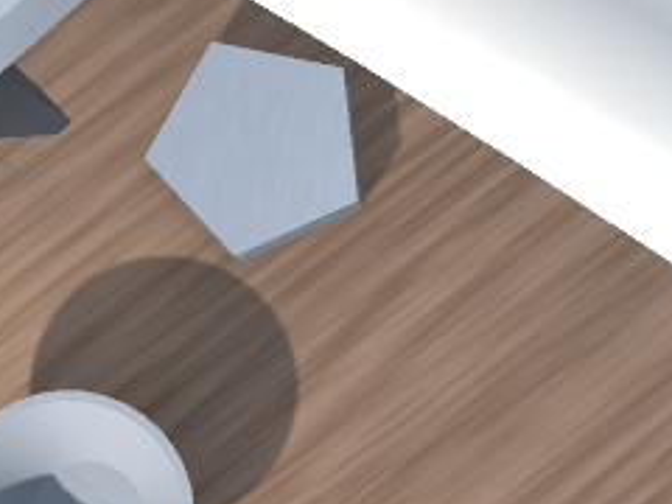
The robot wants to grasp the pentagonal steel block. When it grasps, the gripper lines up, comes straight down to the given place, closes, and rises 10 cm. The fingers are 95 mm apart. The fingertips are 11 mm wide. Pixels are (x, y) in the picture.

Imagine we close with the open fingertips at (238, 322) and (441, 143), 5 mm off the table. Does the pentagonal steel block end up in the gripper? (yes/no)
no
